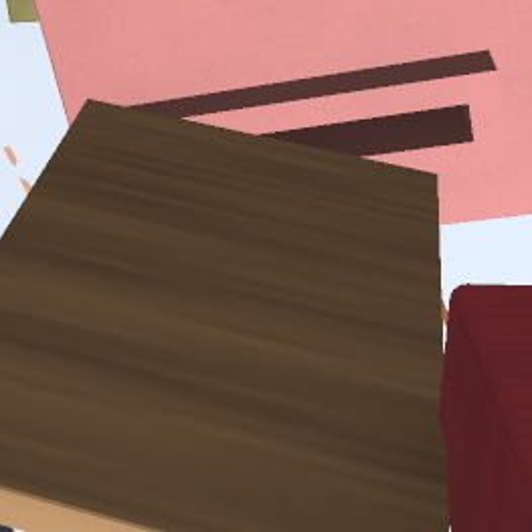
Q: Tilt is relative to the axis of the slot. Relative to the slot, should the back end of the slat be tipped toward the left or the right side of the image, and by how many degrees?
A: Toward the right side, 5 degrees

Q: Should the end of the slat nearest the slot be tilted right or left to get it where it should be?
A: left

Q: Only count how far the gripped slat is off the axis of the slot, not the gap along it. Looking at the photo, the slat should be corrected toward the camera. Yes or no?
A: No

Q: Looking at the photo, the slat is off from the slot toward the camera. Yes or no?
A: Yes

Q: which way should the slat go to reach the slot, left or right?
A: right

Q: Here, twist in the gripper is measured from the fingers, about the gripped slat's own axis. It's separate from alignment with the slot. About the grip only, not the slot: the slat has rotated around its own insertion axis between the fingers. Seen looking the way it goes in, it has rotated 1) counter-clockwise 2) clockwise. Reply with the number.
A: 2

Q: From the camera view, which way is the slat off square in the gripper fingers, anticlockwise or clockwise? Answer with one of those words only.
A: clockwise

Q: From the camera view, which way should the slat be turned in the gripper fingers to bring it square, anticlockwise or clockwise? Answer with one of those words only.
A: anticlockwise

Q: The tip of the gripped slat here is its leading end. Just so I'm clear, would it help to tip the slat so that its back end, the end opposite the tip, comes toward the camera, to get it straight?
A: Yes

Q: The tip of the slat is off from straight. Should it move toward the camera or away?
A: away

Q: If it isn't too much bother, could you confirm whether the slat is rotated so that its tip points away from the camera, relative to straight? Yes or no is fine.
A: No

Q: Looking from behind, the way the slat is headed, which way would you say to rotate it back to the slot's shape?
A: Counterclockwise.

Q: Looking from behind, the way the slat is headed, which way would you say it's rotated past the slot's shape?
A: Clockwise.

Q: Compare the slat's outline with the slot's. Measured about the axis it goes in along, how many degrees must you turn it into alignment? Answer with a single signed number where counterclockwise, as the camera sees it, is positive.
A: +20 degrees
